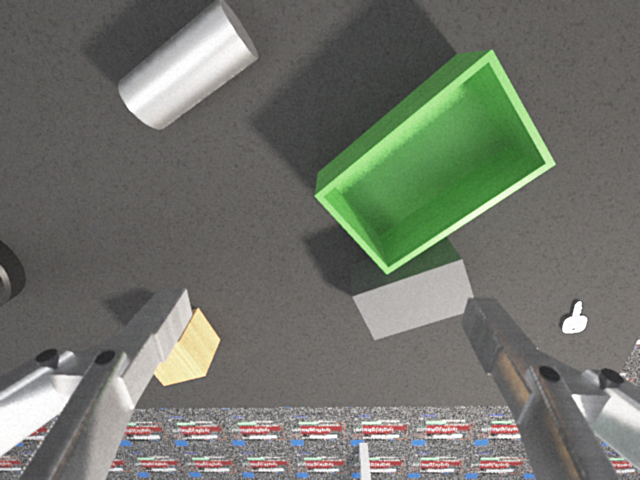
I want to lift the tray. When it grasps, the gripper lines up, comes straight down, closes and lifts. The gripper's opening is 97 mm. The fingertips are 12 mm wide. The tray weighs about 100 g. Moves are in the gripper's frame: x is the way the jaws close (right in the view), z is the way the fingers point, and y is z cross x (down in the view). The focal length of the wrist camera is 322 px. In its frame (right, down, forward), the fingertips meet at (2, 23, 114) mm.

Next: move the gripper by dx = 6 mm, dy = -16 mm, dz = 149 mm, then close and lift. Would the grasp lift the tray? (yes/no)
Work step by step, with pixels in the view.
Open fingertips: (272, 156) and (403, 159)
Their height above the table: 20 mm
Way in: clear.
The fingers overlap it by 34 mm from their tips.
Width at the pads: 19 mm
Once gripped, the pads press on it head-on.
Weight: about 100 g
Center of mass: (418, 166), 54 mm horizontally from the middle of where it's gripped
The pads can hold that.
Answer: yes
